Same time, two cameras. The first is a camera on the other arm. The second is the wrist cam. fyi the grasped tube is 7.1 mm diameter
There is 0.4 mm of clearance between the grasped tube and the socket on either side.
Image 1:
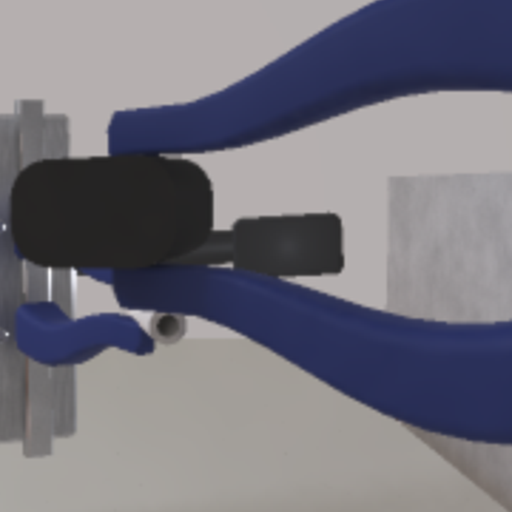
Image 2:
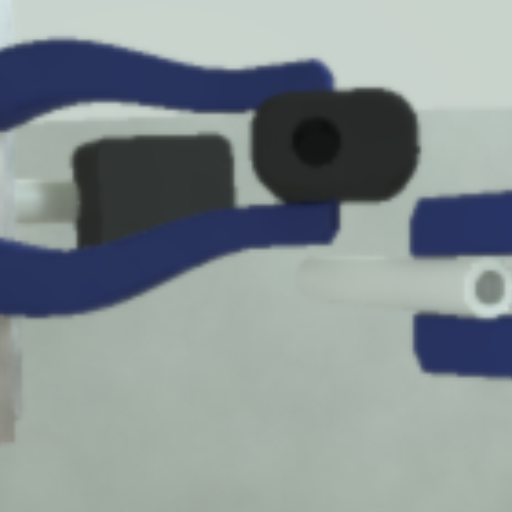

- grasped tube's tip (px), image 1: [168, 326]
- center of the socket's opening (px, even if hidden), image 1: [157, 206]
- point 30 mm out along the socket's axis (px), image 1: [197, 202]
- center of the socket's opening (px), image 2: [315, 141]
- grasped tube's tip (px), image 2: [316, 278]
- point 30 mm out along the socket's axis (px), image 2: [310, 117]
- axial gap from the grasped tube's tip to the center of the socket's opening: 2.3 mm
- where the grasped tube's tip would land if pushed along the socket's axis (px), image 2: [316, 278]
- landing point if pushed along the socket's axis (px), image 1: [164, 327]

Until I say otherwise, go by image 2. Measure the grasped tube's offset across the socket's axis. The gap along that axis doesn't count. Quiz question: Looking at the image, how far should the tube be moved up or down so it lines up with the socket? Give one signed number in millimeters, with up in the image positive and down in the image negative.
+22.1 mm

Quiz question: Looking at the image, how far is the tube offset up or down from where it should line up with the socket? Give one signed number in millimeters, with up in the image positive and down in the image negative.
-22.1 mm

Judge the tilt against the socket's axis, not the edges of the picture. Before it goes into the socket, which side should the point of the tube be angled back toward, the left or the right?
It should be angled back toward the right.

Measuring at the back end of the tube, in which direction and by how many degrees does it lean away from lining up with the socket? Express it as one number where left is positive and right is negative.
-24.1°

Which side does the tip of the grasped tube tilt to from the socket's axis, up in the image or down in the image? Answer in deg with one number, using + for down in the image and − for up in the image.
-1.0

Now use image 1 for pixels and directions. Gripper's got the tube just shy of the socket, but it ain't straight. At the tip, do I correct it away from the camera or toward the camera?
Away

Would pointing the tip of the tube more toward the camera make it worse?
Yes
